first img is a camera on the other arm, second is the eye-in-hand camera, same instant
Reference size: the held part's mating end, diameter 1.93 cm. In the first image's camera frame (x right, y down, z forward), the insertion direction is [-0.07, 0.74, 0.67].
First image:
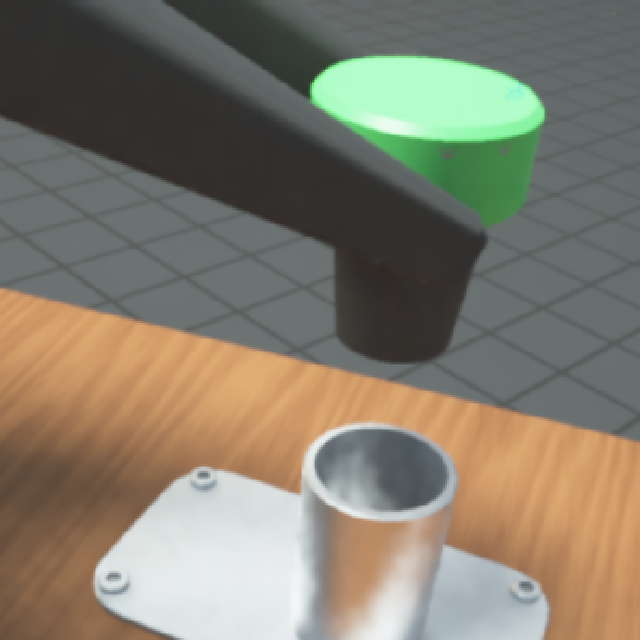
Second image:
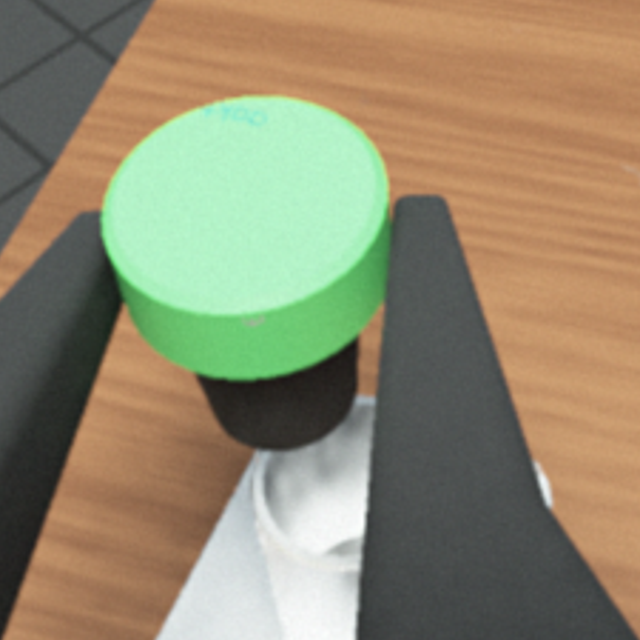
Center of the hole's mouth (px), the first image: (381, 467)
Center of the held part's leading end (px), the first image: (392, 332)
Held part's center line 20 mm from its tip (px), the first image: (413, 190)
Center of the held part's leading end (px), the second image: (284, 387)
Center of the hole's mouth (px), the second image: (348, 477)
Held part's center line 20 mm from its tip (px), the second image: (260, 270)
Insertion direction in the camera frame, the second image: [0.05, 0.72, 0.69]
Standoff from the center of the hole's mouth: 19.7 mm
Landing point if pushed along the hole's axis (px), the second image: (304, 484)
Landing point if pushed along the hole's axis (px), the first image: (375, 446)
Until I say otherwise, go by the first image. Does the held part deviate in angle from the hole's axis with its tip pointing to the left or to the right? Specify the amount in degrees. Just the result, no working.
0.0°
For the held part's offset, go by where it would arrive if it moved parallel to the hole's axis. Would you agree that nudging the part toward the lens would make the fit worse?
No
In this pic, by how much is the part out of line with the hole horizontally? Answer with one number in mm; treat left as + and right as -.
+1.4 mm
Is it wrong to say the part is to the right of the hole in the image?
Yes
